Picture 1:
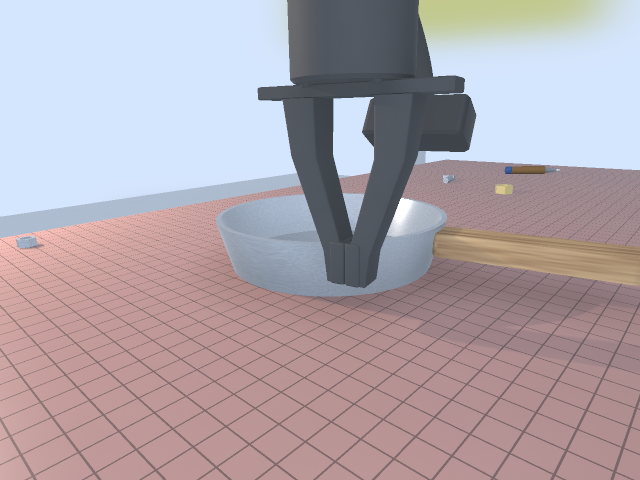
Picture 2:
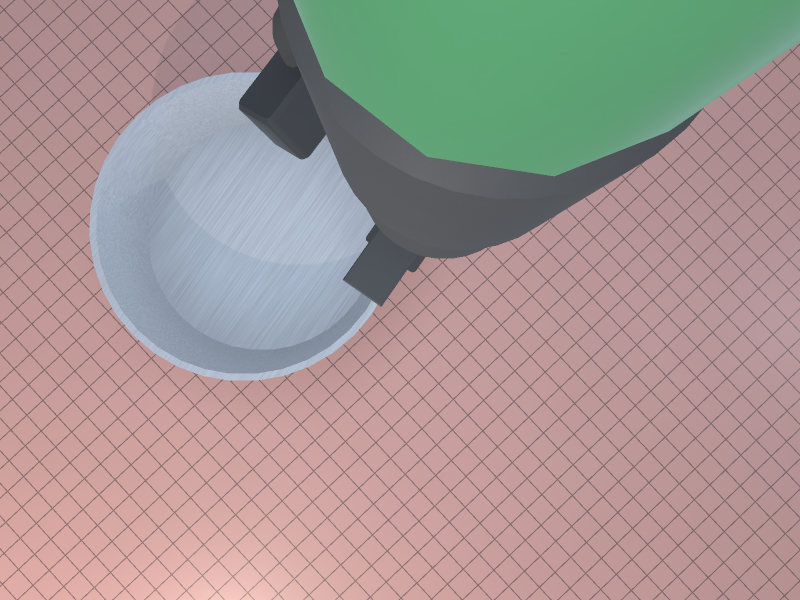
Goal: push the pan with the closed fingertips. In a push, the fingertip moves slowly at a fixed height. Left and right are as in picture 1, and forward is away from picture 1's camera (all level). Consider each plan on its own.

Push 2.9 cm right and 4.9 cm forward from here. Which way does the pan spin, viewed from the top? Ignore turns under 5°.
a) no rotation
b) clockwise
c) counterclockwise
c

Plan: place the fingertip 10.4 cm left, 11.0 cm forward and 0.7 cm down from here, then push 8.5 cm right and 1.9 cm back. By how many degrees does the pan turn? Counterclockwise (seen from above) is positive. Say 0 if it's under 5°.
0

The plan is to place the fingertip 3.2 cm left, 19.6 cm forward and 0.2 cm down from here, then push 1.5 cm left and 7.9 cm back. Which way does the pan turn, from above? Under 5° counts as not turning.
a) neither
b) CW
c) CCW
c
